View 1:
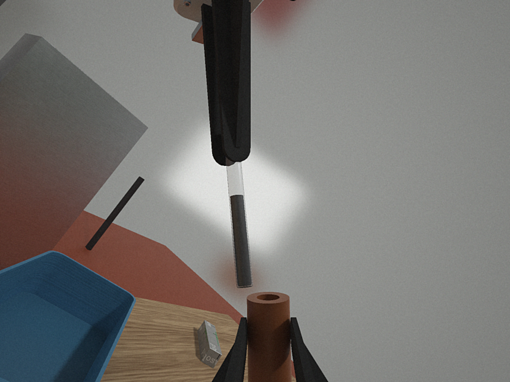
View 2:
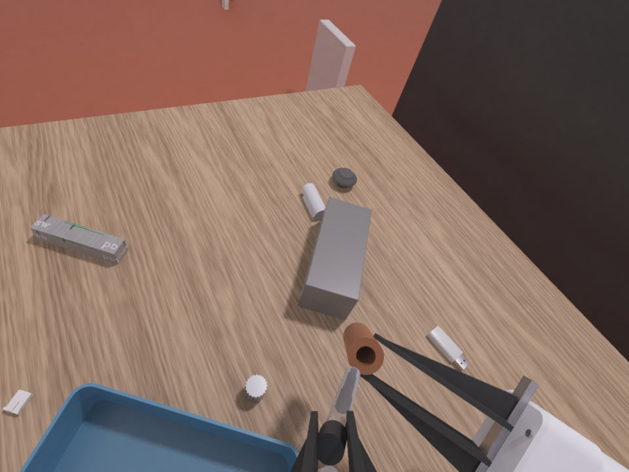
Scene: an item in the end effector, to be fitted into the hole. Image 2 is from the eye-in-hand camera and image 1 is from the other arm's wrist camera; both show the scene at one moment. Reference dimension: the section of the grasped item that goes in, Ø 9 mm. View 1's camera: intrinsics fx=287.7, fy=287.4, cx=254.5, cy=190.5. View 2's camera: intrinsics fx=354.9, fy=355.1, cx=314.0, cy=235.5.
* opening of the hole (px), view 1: (268,297)
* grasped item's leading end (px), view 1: (244,287)
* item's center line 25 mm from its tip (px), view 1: (240,239)
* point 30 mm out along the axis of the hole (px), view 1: (267,239)
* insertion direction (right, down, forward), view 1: [0.02, 1.00, -0.09]
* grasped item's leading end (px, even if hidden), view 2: (352,373)
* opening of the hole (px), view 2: (365,356)
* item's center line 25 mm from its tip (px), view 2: (348,387)
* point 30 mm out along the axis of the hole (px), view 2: (372,370)
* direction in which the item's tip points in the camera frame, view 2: [0.20, 0.08, 0.98]
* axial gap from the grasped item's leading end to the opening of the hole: 5 mm
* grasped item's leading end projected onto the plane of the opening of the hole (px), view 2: (352,371)
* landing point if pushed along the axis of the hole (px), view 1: (245,296)

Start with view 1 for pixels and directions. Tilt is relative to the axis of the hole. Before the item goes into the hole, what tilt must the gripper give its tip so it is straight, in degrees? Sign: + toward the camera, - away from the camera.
-8°

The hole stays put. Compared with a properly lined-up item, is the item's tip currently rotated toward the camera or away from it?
The tip is rotated 8° toward the camera.

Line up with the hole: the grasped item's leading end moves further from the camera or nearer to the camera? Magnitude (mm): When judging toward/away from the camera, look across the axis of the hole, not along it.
2 mm nearer

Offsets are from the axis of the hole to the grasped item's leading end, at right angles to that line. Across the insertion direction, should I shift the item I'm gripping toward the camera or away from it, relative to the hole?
I should shift it toward the camera.

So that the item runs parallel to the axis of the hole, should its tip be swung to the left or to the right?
left

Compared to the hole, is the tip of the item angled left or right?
Right.

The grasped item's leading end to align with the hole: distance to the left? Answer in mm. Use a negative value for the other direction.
-12

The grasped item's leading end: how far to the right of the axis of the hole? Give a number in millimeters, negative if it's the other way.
-12

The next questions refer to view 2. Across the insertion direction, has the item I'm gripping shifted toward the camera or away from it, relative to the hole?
It has shifted away from the camera.

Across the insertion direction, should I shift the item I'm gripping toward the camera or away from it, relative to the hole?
I should shift it toward the camera.

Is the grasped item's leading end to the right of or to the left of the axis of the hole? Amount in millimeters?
11 mm left

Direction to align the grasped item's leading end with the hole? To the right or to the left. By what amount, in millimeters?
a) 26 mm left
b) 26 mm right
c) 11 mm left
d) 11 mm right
d
